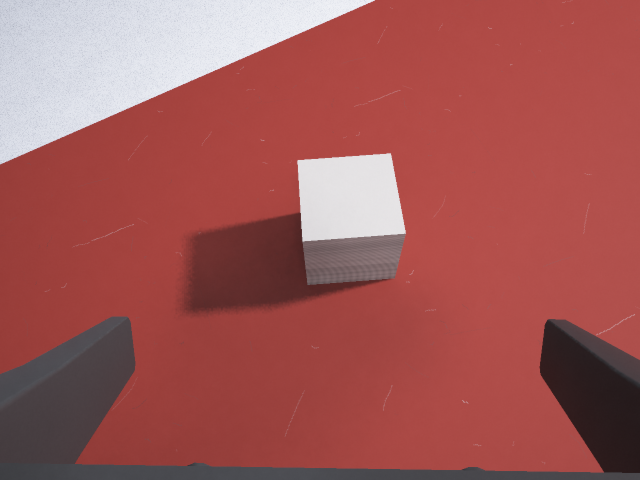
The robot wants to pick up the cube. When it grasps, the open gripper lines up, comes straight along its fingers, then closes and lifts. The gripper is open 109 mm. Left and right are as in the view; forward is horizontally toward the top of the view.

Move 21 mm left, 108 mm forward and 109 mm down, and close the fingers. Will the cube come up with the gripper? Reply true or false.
false

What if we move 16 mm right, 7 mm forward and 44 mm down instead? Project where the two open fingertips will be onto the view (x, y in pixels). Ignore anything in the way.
(224, 361) and (535, 364)
